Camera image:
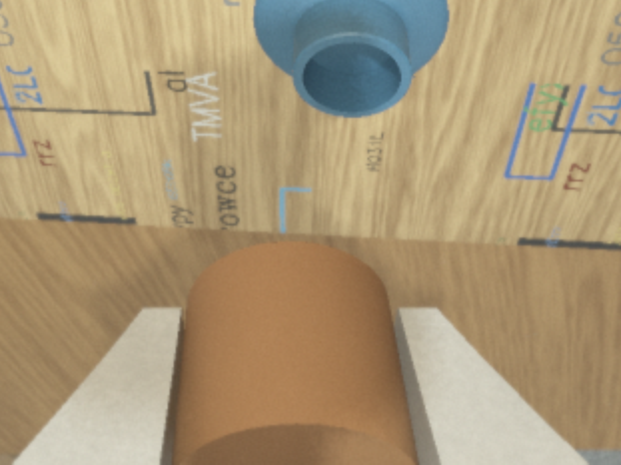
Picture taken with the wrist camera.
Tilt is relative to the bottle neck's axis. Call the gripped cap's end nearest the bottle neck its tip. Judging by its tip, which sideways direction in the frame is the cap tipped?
Left
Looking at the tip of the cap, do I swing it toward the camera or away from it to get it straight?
Toward
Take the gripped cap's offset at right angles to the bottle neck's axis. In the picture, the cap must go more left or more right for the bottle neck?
More right
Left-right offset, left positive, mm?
9.9 mm
